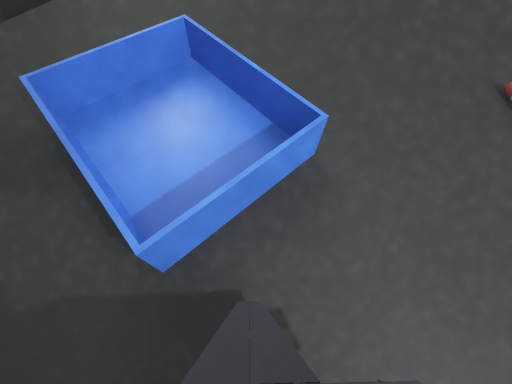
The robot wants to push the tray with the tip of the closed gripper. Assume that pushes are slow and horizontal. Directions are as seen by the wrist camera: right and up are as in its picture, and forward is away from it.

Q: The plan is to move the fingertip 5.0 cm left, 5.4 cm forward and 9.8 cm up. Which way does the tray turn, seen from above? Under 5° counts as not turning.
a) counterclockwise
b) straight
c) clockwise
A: b
